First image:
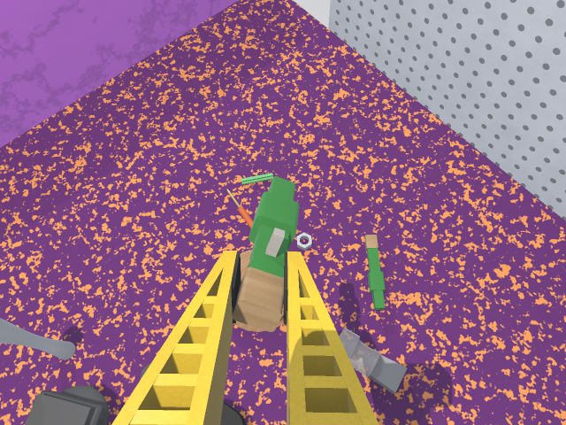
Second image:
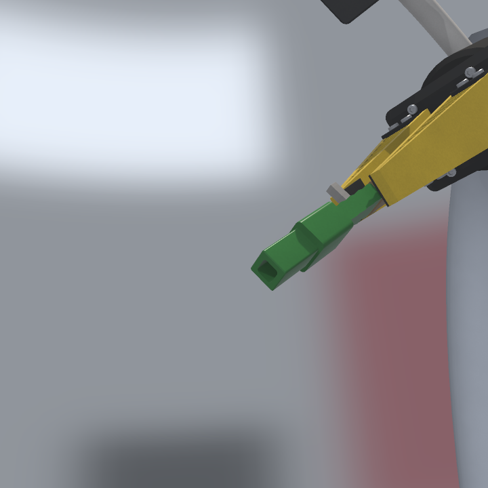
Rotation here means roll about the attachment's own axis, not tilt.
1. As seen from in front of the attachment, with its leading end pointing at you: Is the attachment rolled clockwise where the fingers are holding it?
no

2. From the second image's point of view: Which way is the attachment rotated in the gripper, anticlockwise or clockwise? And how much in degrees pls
anticlockwise, 19°

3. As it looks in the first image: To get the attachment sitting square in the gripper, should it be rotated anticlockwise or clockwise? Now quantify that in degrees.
anticlockwise, 19°
